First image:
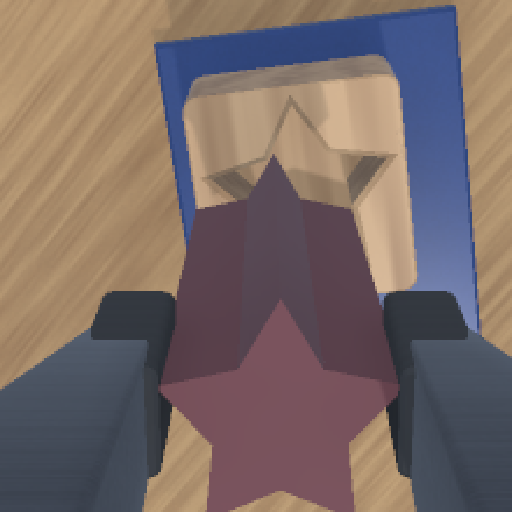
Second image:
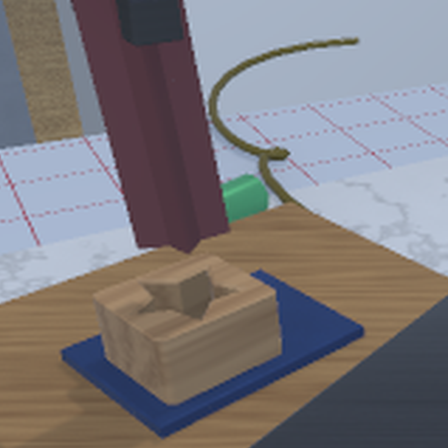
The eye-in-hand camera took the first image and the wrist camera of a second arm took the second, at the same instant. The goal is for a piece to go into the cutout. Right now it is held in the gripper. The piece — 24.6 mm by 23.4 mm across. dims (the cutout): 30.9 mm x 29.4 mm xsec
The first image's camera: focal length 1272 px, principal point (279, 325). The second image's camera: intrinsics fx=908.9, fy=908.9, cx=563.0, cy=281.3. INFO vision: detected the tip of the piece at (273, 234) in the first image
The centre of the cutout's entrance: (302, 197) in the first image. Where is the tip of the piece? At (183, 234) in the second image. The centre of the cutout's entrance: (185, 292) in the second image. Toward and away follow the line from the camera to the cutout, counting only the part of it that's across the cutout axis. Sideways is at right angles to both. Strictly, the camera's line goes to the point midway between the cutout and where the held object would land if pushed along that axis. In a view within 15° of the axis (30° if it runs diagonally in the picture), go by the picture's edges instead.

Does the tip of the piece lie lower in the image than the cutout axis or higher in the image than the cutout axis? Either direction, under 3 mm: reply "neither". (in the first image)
neither
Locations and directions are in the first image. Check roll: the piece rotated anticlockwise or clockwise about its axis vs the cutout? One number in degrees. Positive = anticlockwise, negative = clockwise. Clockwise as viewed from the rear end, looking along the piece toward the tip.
-7
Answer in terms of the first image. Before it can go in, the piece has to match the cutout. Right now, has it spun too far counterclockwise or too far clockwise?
clockwise
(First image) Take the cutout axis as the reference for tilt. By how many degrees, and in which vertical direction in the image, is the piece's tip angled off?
3° down
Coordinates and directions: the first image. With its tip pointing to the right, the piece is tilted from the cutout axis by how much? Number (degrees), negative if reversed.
-1
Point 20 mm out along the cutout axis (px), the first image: (304, 229)
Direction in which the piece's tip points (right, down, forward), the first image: [-0.01, -0.30, 0.95]
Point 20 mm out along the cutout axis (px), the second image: (175, 232)
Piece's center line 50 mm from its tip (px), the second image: (142, 61)
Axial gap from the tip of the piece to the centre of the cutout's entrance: 21.2 mm
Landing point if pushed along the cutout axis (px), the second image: (194, 298)
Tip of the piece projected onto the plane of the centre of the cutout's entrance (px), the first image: (274, 199)
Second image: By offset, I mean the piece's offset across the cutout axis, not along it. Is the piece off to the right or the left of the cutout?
It's off to the right.
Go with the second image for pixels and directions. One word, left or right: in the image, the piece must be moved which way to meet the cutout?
left
